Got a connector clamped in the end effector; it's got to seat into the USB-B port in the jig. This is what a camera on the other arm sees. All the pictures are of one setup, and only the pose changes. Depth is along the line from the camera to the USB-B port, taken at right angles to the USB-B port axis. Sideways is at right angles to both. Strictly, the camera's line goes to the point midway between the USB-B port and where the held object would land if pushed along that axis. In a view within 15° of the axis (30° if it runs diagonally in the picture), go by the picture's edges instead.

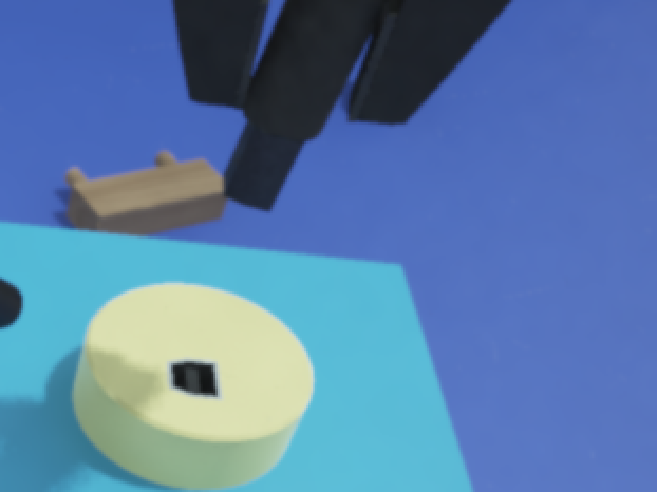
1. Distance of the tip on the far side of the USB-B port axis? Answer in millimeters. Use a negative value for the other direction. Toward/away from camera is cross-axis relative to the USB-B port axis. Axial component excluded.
3
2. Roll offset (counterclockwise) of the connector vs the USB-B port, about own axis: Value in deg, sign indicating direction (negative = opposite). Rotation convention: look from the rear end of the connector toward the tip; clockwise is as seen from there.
-5
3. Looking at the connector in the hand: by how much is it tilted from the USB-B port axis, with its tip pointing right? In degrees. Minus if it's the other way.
-6
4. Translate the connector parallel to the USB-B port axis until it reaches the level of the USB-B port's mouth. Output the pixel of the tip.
(186, 364)

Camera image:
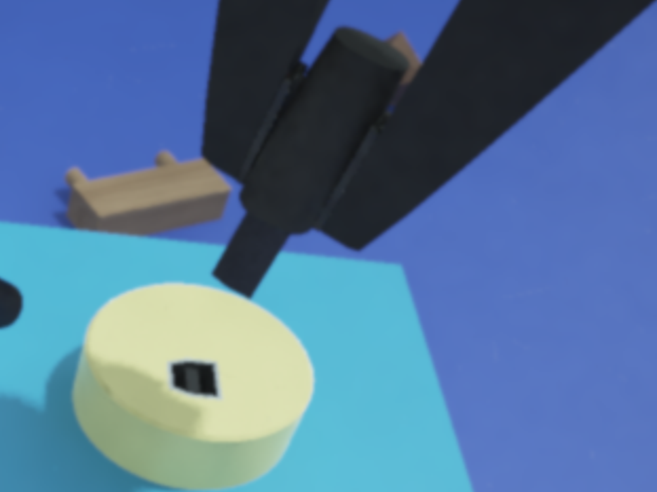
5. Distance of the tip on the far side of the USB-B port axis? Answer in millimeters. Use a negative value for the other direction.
-2
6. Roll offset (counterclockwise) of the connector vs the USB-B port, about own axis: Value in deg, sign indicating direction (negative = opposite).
-22
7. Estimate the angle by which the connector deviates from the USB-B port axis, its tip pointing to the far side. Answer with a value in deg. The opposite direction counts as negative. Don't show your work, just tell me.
-8
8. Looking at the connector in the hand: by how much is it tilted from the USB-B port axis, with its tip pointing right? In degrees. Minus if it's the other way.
-10
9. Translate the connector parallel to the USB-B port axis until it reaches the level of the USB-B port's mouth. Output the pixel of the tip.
(195, 387)

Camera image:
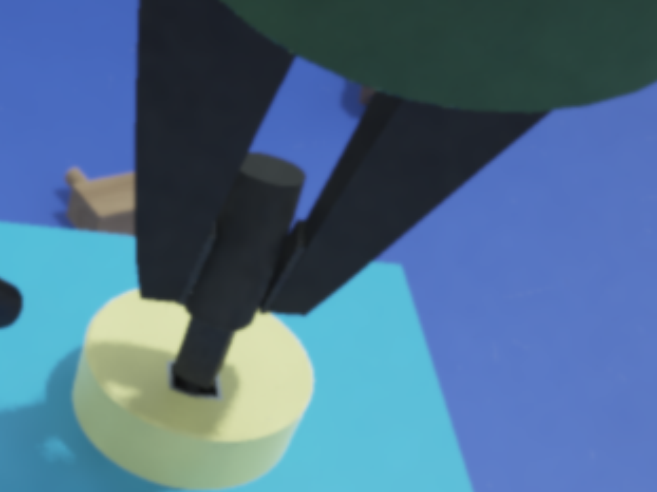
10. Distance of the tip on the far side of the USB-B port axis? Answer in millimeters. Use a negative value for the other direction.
0
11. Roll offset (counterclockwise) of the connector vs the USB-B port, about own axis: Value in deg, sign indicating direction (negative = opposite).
-25
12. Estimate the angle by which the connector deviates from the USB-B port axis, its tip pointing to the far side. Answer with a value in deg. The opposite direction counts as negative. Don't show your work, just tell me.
-8
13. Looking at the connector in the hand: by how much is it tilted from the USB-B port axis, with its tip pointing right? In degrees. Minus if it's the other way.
0
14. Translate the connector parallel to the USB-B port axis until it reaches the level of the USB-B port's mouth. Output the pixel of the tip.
(193, 377)

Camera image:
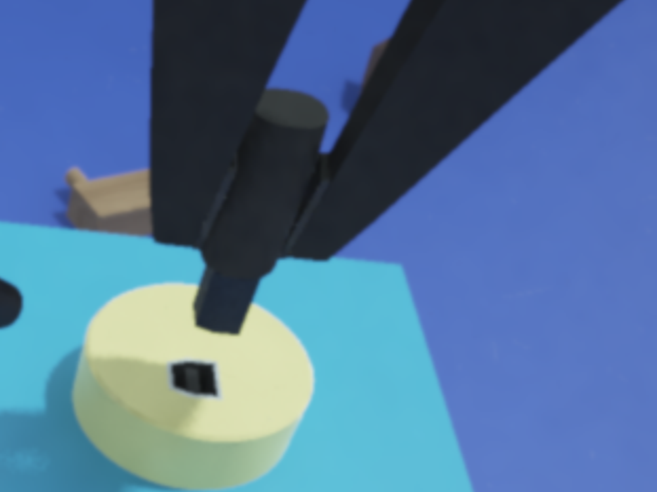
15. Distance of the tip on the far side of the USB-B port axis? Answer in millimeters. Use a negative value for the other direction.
0
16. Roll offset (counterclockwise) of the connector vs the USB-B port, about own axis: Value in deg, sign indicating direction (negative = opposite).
0
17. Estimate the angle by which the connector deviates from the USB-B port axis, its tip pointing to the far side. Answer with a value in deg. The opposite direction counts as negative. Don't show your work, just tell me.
0
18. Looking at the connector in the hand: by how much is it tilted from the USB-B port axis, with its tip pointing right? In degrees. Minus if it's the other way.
0
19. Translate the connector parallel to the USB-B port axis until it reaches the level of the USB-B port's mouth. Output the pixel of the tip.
(193, 377)

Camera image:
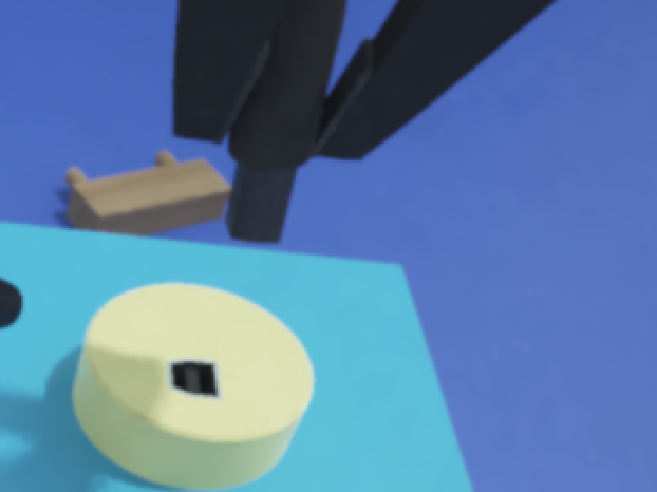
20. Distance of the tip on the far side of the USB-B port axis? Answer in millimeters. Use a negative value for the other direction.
2
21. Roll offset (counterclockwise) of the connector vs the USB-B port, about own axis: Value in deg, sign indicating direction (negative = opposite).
1
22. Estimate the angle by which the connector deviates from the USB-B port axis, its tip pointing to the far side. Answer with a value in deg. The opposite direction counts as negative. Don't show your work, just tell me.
-6
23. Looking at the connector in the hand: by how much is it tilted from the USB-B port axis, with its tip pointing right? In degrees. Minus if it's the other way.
7
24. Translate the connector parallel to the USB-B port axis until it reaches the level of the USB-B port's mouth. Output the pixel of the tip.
(200, 372)
